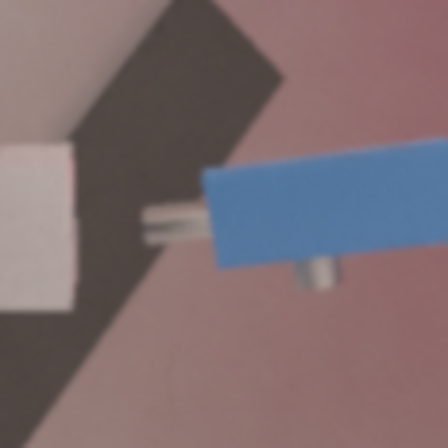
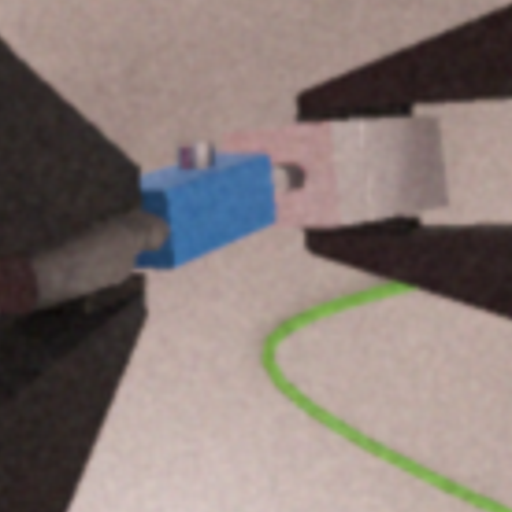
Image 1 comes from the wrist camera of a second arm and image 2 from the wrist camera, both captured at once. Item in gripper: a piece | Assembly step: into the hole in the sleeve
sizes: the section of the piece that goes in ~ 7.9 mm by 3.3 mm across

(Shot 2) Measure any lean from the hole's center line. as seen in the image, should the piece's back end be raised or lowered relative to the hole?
it should be raised.
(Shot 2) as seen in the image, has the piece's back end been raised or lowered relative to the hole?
it's been lowered.
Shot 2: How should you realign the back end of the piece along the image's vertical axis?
Tilt it up
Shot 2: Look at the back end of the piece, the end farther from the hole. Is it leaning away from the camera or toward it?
Toward it
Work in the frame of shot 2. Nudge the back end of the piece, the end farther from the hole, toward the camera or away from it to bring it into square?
Away from it
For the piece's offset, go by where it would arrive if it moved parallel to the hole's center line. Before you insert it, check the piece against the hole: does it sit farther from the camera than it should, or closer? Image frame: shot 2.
Closer
